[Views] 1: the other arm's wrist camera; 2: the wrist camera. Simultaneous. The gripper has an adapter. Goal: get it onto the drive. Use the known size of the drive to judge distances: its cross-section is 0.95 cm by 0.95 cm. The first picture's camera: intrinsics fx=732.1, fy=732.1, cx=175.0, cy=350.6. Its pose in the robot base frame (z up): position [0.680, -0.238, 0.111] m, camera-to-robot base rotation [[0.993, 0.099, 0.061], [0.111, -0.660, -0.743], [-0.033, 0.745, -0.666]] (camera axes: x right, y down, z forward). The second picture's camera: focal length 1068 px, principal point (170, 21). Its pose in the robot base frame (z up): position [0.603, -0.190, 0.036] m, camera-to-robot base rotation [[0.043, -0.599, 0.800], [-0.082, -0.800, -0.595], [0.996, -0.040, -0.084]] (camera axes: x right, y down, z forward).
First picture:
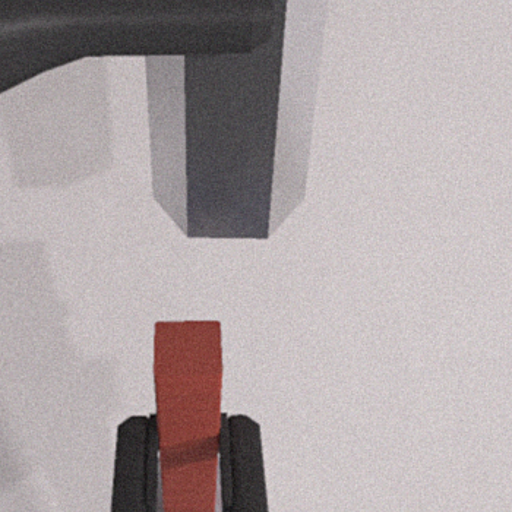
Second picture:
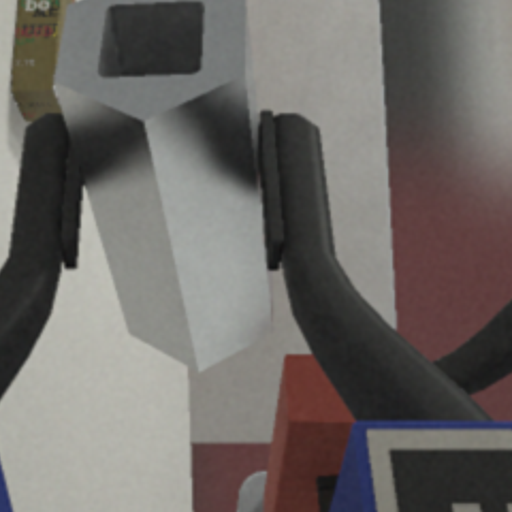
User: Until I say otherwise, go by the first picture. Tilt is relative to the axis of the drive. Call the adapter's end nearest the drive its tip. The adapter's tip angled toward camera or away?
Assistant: toward
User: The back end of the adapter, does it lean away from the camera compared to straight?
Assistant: Yes
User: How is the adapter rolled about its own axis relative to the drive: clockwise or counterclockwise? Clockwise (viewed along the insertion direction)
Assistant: clockwise
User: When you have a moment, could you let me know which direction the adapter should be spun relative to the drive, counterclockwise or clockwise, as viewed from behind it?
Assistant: Counterclockwise
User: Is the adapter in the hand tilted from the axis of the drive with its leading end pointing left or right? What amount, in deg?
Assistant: right, 1 degree
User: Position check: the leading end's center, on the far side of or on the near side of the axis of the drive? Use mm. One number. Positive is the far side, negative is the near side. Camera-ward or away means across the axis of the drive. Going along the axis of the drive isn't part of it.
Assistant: 16
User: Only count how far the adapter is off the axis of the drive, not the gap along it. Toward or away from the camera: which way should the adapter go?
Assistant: Toward the camera
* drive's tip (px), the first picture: (187, 347)
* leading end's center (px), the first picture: (228, 200)
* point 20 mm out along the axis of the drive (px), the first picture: (186, 244)
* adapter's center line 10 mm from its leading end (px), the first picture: (230, 134)
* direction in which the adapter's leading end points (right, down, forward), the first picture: [0.03, 0.69, 0.72]
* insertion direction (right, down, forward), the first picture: [0.02, 0.60, 0.80]
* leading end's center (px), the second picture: (202, 297)
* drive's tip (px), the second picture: (322, 387)
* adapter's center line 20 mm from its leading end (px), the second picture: (184, 204)
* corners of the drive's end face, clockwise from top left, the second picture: (283, 353), (353, 354), (362, 422), (288, 421)
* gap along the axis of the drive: 13 mm
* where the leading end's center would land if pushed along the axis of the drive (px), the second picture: (200, 346)
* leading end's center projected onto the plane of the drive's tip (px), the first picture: (224, 263)
